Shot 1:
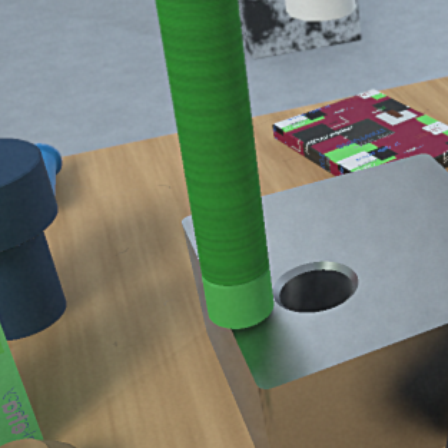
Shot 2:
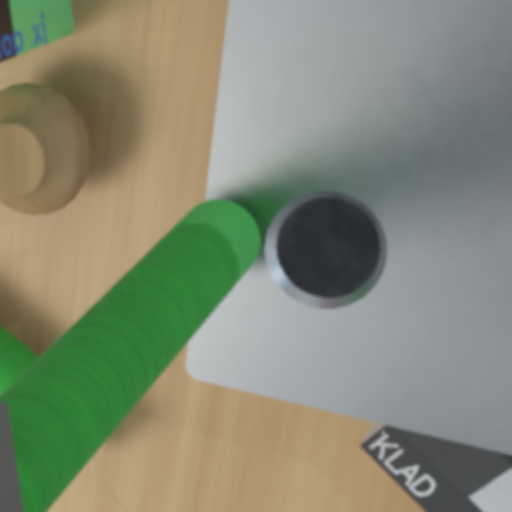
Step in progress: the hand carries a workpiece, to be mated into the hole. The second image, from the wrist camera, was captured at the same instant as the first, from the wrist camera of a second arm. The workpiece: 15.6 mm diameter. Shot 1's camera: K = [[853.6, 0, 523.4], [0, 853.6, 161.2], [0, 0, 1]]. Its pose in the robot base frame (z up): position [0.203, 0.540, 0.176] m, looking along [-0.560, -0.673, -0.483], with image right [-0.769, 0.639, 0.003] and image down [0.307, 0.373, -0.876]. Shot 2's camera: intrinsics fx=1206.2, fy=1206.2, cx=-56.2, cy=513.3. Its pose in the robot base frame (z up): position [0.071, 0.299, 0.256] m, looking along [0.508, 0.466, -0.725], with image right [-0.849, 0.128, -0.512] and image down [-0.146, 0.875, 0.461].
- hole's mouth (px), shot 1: (315, 286)
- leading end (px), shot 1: (241, 310)
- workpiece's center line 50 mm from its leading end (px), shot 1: (216, 133)
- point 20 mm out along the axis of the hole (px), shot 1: (306, 221)
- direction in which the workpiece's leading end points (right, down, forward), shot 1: [-0.05, 0.86, 0.50]
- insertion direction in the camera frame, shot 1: [0.00, 0.88, 0.48]
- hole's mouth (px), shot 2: (324, 251)
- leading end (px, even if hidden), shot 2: (220, 238)
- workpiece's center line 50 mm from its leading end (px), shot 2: (120, 347)
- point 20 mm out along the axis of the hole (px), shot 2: (291, 287)
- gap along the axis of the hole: 0.5 mm
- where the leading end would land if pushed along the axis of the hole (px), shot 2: (221, 237)
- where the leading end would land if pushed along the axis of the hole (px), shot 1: (242, 312)
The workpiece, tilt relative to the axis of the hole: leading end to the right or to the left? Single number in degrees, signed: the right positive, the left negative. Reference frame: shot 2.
-2
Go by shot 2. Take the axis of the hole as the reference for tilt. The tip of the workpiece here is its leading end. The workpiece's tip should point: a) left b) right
b
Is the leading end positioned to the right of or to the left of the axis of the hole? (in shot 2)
left
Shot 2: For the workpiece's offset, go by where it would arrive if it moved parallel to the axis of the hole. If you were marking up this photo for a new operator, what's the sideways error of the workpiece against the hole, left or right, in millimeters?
Left, 19.3 mm
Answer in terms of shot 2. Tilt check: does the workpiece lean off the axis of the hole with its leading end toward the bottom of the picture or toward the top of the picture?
up
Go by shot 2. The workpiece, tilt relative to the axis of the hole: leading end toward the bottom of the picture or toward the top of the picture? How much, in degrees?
up, 3°
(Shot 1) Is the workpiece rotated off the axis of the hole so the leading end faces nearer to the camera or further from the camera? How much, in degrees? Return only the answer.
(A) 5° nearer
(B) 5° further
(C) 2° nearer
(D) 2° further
D
